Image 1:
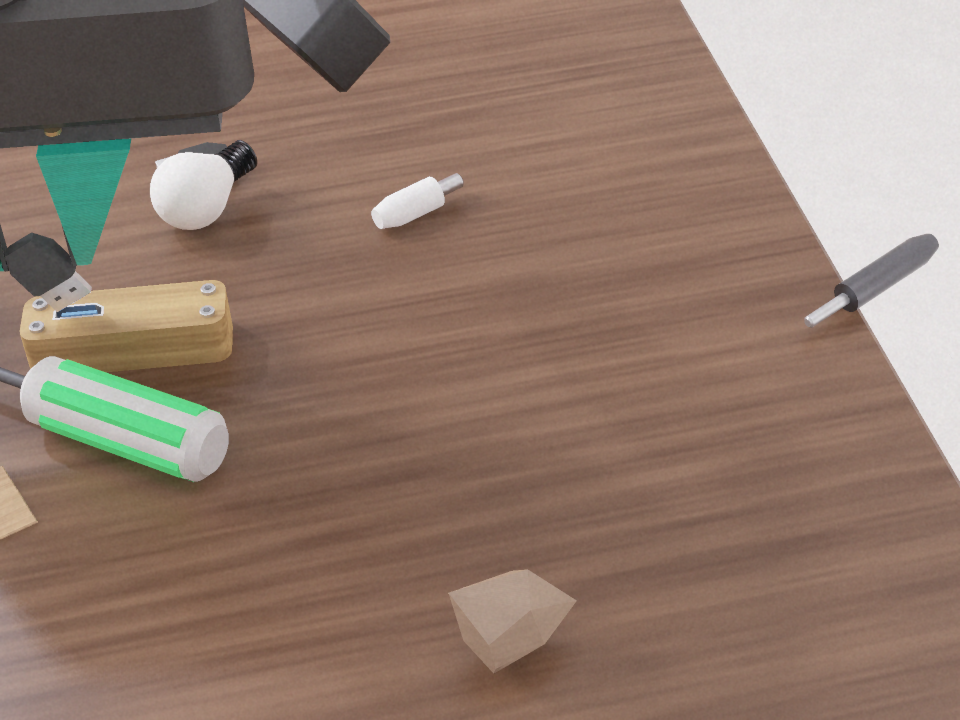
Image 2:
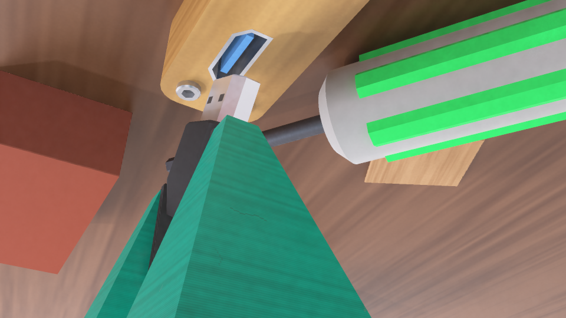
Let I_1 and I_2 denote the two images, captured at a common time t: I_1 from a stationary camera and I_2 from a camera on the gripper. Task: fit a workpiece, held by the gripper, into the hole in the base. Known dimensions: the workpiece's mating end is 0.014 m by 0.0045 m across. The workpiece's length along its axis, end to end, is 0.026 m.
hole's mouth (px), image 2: (236, 58)
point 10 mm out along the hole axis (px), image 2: (232, 101)
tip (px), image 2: (234, 81)
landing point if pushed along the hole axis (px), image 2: (236, 58)
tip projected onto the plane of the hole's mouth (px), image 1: (78, 311)
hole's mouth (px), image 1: (78, 311)
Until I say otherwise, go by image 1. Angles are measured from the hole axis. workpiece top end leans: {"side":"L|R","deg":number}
{"side":"L","deg":28}
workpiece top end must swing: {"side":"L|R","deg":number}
{"side":"R","deg":28}
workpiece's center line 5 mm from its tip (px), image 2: (225, 107)
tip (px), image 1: (75, 298)
